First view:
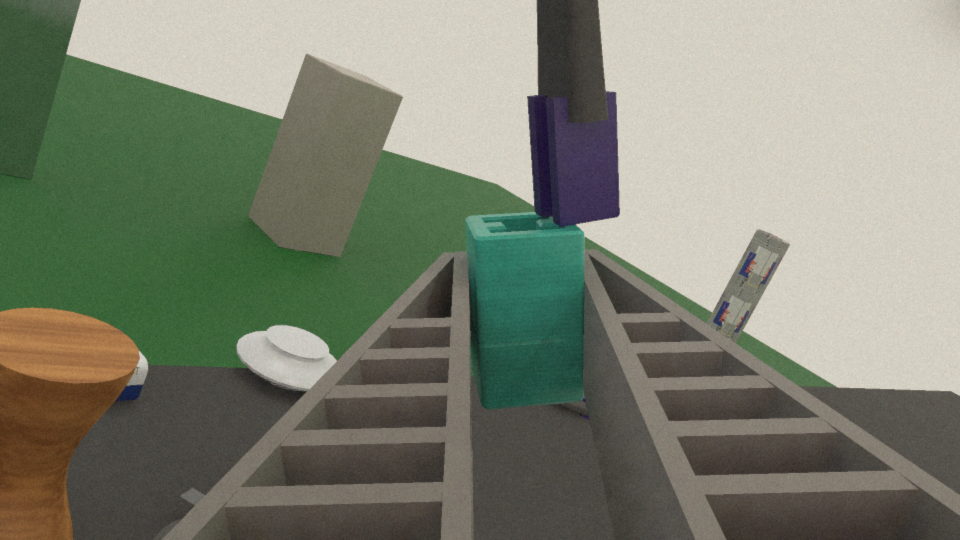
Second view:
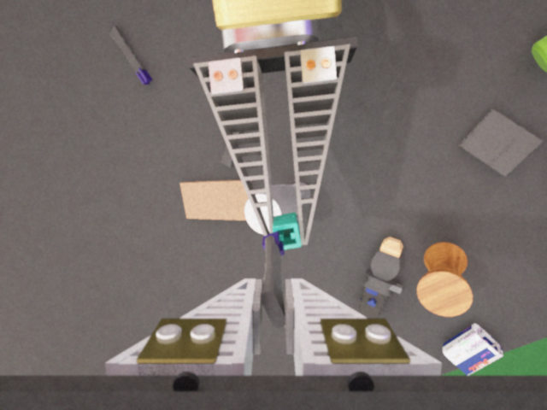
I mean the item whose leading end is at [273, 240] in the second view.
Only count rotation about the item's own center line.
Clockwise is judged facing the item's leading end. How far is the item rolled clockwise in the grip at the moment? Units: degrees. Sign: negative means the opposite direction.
23
